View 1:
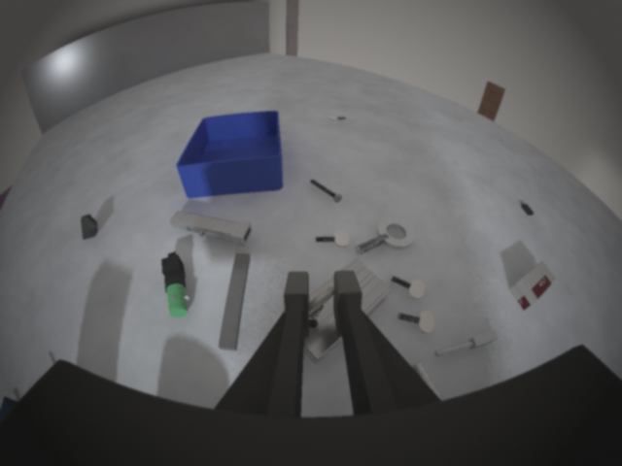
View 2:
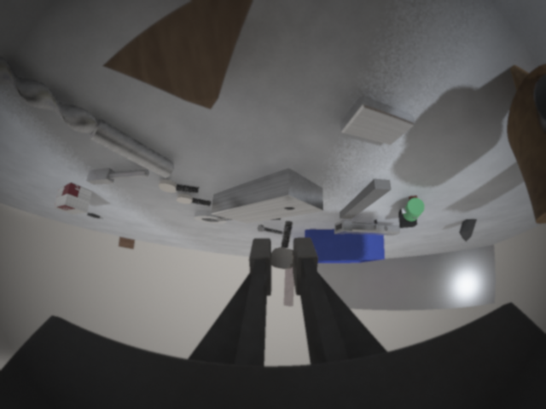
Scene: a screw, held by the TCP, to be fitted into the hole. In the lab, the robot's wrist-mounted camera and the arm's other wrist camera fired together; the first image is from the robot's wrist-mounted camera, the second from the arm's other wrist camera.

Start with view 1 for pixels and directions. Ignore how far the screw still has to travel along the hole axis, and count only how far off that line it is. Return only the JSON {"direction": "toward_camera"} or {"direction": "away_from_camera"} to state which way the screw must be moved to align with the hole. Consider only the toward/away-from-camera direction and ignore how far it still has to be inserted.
{"direction": "toward_camera"}
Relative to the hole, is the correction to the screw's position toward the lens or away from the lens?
Toward the lens
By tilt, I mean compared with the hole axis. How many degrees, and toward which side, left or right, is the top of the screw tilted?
8 degrees, right
